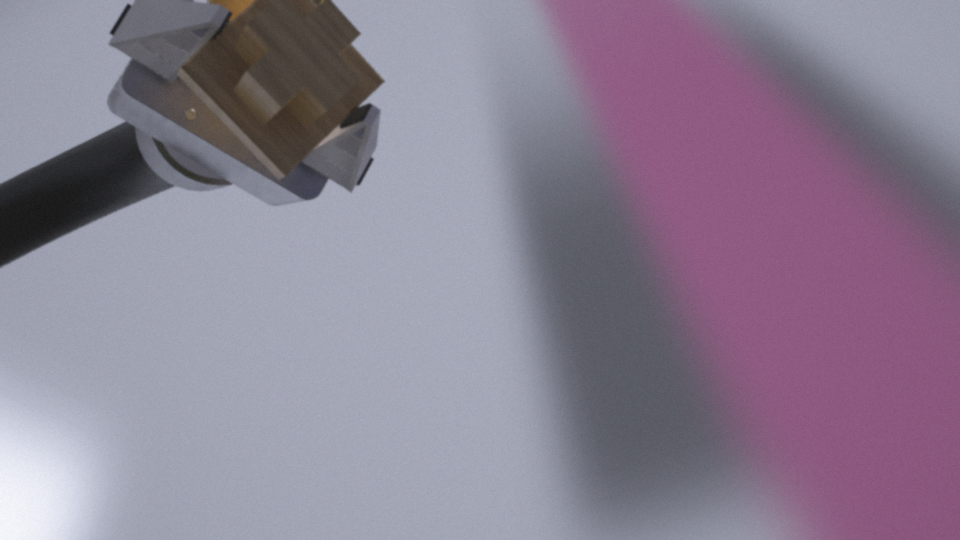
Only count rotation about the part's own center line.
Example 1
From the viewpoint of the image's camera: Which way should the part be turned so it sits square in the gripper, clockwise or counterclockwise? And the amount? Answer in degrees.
16 deg counterclockwise
